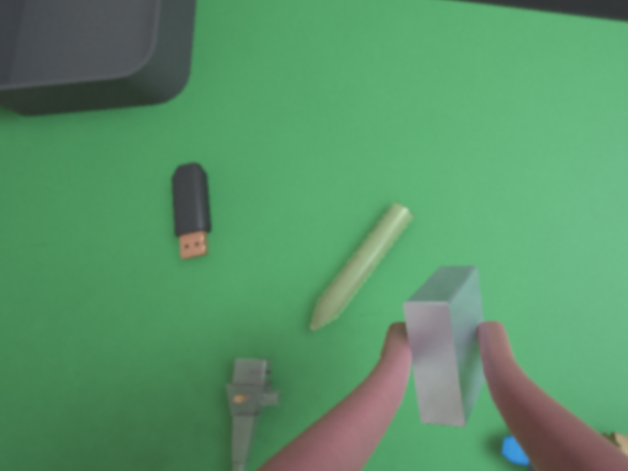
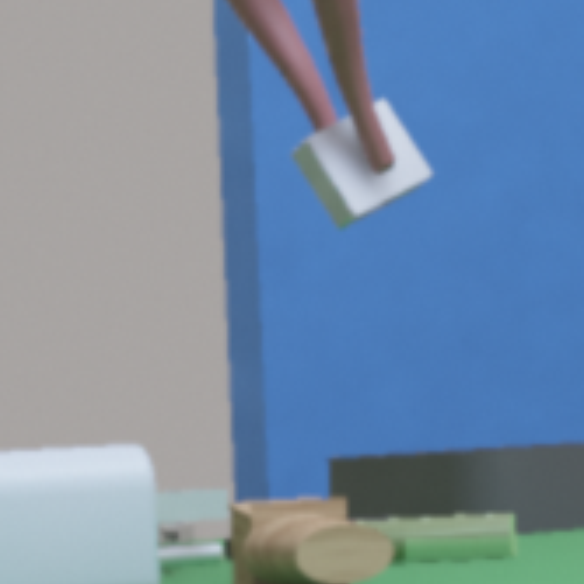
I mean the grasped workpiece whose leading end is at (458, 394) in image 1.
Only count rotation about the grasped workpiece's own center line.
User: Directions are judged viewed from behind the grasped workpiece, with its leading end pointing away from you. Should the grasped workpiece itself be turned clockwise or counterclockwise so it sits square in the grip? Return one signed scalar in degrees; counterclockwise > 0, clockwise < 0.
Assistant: 18
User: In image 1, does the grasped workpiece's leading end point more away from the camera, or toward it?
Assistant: away
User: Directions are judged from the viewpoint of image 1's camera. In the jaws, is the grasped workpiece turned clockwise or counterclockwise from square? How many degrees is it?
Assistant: clockwise, 18°
